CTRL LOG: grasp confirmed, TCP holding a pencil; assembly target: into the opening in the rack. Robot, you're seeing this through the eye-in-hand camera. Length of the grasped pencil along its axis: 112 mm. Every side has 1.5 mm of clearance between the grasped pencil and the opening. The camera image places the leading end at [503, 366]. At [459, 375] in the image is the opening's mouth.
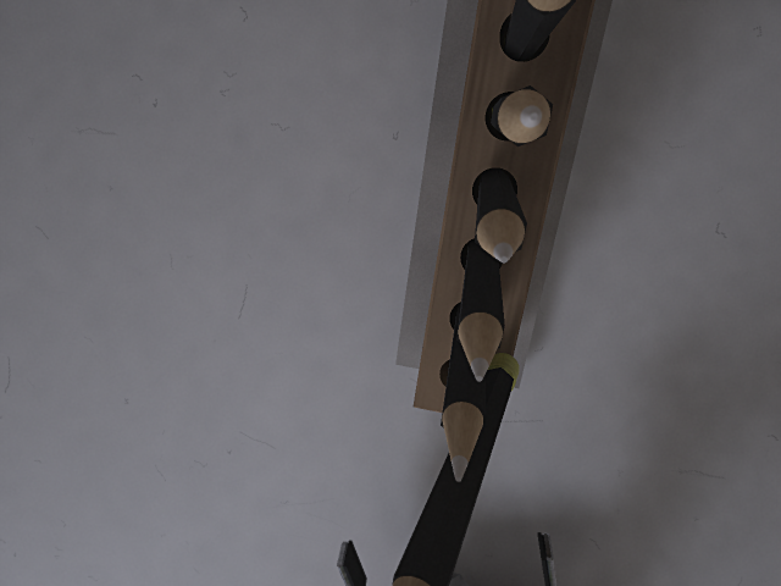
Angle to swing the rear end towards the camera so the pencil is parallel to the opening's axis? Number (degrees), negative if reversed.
0

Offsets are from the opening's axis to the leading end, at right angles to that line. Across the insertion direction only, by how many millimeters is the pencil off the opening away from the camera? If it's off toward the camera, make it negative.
-5.3 mm

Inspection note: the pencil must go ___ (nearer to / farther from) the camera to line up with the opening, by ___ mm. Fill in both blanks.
Farther from, 5.3 mm

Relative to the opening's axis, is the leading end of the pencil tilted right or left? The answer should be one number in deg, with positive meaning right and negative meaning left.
12

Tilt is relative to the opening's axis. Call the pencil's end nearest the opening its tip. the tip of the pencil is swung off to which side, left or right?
right

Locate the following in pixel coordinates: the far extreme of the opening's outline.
[459, 392]

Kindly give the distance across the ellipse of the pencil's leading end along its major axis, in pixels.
26 px

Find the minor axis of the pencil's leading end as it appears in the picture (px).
22 px

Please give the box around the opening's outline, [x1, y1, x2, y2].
[439, 357, 478, 392]

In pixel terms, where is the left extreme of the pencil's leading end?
[491, 364]

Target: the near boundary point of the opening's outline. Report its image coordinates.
[459, 357]

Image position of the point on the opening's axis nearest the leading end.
[458, 378]

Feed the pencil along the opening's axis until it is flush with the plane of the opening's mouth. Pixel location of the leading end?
[503, 363]
